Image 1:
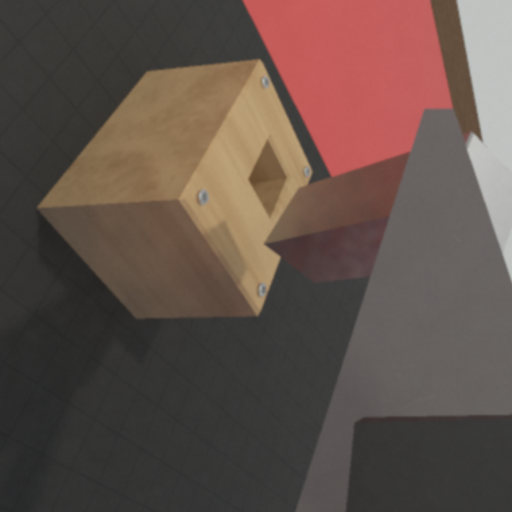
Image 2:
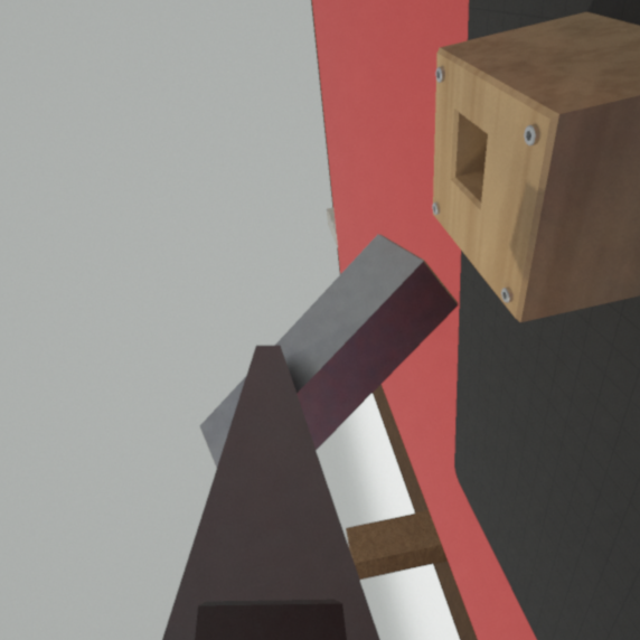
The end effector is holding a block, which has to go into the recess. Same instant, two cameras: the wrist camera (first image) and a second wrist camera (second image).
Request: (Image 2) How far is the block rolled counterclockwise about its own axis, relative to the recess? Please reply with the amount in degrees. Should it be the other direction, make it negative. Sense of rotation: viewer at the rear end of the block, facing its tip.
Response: 1
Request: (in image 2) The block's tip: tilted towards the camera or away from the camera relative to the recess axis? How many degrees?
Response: towards, 1 degree
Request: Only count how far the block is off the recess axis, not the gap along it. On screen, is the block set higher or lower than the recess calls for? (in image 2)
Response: lower
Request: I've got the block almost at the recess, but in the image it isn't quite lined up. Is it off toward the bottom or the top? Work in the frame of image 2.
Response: bottom
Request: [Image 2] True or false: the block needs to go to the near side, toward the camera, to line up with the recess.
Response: False
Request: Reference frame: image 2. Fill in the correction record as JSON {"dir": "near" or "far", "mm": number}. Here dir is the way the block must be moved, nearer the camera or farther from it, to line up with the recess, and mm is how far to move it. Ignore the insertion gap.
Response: {"dir": "far", "mm": 22}
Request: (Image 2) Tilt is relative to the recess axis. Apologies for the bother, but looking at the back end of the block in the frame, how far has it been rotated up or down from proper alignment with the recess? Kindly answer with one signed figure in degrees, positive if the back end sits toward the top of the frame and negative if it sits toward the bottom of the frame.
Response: -35°
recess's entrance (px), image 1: (271, 178)
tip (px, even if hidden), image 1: (305, 234)
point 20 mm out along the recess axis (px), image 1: (328, 174)
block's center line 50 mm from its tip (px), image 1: (428, 207)
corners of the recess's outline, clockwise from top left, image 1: (270, 137), (289, 177), (272, 219), (250, 179)
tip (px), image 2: (419, 267)
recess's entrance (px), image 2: (467, 159)
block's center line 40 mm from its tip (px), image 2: (305, 386)
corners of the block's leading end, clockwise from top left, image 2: (381, 234), (424, 259), (457, 302), (414, 274)
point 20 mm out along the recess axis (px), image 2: (396, 175)
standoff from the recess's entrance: 25 mm
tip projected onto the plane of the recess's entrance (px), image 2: (519, 244)
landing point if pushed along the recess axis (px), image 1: (223, 238)
